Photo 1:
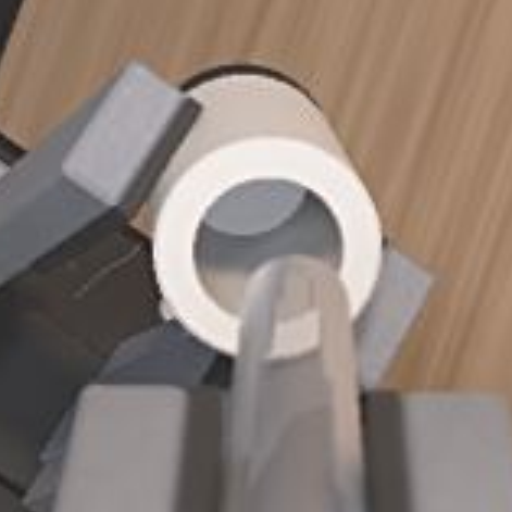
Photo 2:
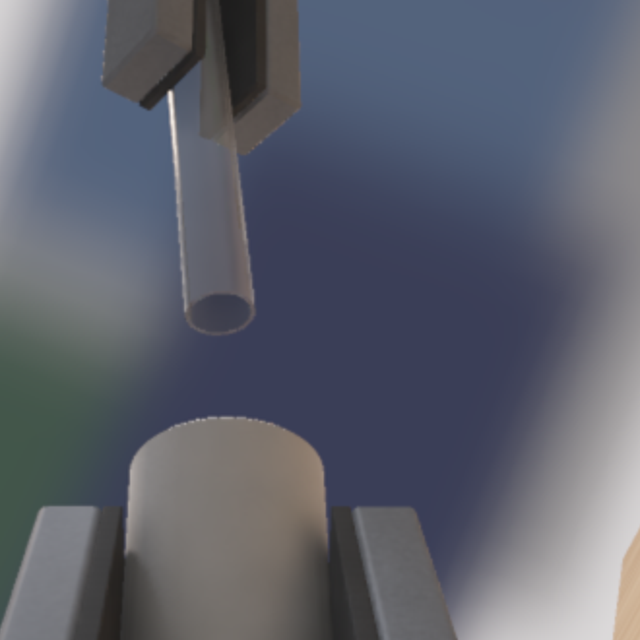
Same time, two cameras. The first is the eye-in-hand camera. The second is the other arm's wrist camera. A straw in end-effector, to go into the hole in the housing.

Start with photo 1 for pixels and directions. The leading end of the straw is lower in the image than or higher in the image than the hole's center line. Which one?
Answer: Higher
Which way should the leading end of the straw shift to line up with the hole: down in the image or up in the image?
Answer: Down
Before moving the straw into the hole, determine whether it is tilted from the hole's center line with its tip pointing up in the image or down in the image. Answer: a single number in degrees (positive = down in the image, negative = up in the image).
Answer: 0.1
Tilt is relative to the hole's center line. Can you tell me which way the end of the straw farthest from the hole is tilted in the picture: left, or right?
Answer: Left
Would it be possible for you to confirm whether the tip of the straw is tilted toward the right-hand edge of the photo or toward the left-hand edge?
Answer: It is tilted toward the right-hand edge.
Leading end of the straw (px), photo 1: x=295, y=307
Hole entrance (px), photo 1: x=268, y=251
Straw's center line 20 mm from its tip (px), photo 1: x=294, y=399
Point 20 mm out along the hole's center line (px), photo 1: x=290, y=322
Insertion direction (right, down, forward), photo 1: [-0.05, -0.22, 0.98]
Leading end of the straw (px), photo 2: x=220, y=313
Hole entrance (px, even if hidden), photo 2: x=226, y=473
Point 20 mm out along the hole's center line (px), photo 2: x=226, y=315
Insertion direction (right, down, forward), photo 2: [-0.01, 0.77, -0.64]
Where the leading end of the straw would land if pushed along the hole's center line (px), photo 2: x=219, y=481
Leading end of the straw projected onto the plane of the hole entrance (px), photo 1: x=271, y=233
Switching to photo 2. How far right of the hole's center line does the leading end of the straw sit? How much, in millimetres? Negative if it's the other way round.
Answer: -1
